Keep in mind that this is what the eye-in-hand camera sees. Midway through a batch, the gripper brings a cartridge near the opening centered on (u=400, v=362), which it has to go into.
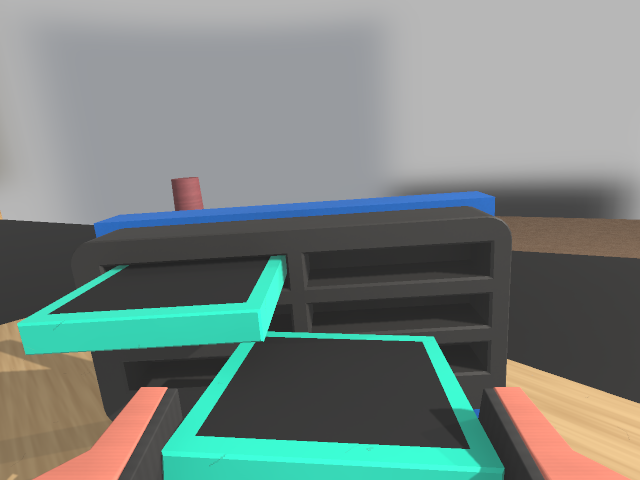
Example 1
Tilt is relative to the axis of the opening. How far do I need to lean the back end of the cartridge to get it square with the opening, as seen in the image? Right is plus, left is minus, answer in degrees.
2°
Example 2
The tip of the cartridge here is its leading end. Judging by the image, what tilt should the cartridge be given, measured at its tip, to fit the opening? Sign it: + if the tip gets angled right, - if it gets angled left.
-2°
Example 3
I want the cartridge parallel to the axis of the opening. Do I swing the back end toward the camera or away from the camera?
away
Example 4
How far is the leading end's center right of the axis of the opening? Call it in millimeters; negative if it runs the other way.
-19.0
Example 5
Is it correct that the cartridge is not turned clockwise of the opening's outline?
No
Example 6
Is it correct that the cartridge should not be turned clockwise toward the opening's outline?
Yes
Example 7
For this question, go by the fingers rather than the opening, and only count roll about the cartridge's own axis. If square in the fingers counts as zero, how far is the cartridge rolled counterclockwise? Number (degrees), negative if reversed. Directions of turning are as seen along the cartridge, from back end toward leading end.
0
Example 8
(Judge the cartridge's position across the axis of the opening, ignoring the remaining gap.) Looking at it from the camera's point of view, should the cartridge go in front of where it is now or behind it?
behind
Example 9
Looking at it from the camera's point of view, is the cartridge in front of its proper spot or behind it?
front
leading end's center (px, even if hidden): (340, 345)
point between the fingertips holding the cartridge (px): (330, 432)
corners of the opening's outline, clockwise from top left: (312, 352), (488, 342), (488, 372), (314, 381)
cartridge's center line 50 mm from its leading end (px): (330, 448)
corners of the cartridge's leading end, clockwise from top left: (251, 332), (431, 337), (430, 359), (252, 353)
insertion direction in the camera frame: [0.01, -0.23, 0.97]
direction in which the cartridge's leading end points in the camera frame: [0.07, -0.12, 0.99]
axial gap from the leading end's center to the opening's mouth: 10.5 mm
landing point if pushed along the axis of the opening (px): (339, 330)
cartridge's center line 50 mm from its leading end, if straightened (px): (345, 473)
